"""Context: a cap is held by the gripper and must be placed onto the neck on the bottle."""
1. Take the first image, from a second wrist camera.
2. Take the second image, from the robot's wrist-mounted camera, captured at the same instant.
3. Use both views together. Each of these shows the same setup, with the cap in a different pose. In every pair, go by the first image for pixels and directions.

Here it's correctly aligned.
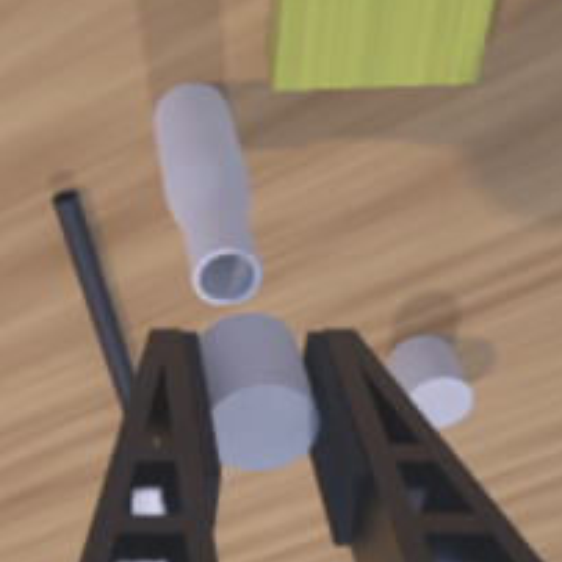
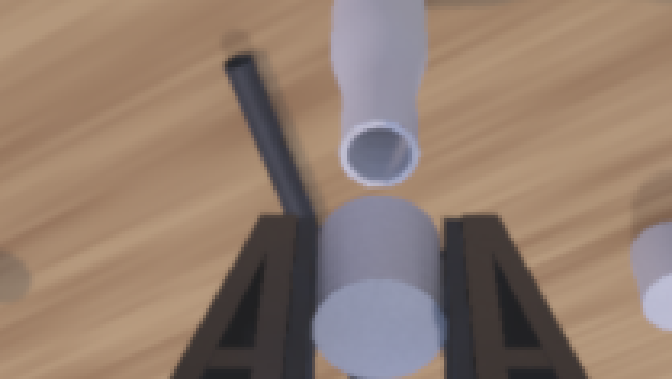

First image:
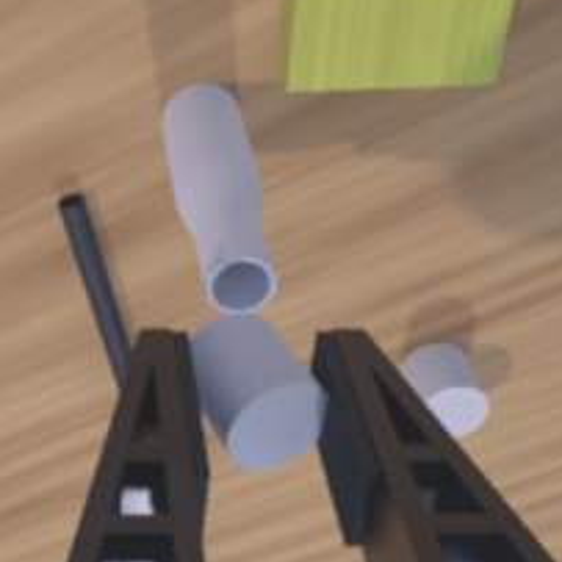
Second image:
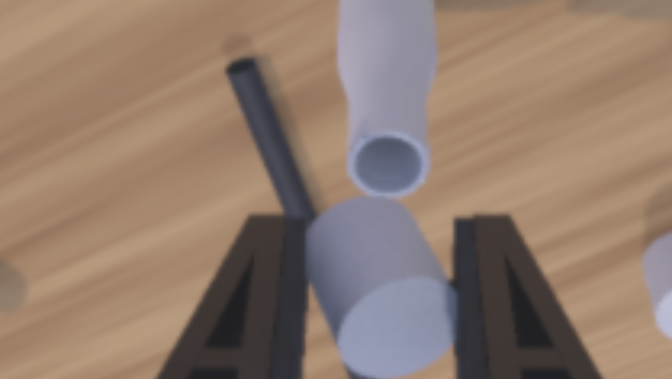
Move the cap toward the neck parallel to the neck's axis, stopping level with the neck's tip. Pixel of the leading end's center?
(215, 298)
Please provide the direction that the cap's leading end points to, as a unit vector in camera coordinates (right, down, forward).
[-0.31, -0.60, 0.73]

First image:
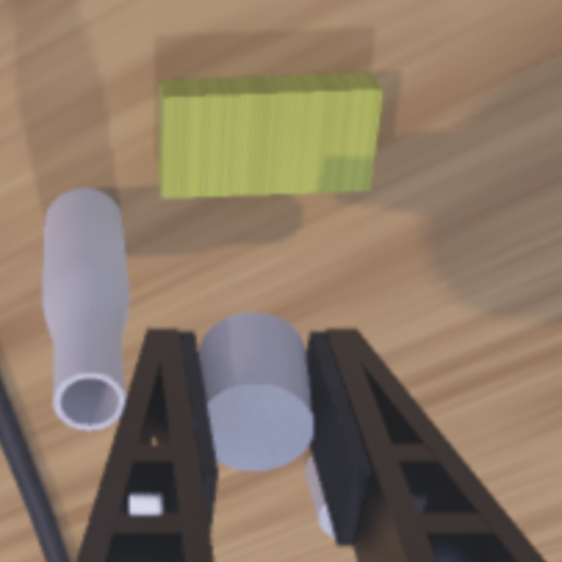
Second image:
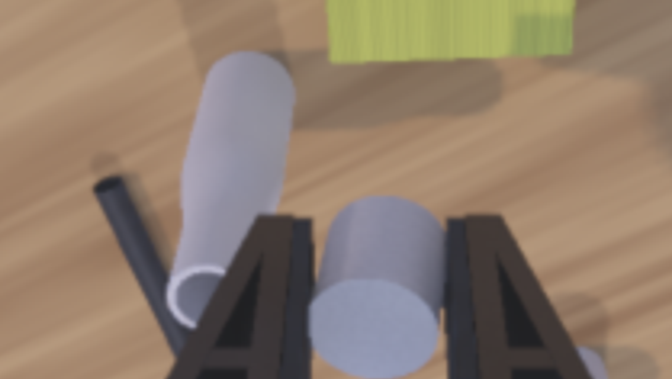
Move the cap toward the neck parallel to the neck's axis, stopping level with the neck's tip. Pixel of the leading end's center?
(249, 347)
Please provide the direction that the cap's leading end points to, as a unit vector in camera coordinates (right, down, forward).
[0.12, -0.61, 0.78]
